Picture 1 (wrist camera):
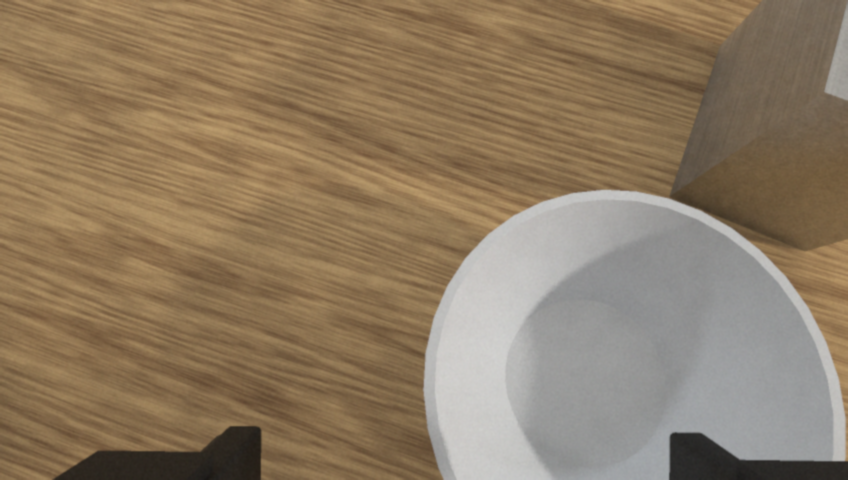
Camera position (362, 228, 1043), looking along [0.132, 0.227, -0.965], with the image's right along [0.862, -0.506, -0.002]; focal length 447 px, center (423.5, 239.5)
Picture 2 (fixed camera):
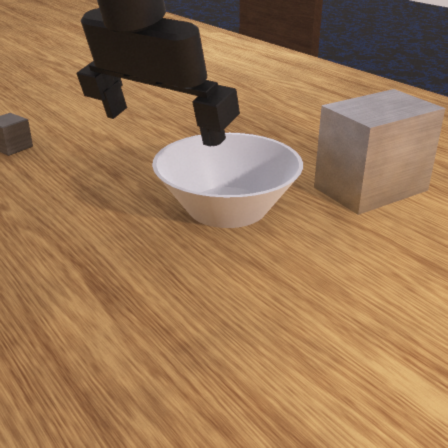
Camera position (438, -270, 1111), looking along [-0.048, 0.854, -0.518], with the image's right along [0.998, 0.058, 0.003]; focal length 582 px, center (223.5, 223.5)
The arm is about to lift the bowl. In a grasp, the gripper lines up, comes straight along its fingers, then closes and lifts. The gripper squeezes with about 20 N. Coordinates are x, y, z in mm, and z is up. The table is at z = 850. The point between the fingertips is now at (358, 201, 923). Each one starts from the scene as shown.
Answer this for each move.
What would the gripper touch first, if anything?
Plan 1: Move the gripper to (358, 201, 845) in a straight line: The bowl
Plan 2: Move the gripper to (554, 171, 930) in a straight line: Nothing
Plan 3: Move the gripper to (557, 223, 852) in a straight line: The bowl
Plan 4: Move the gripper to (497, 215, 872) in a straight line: The bowl
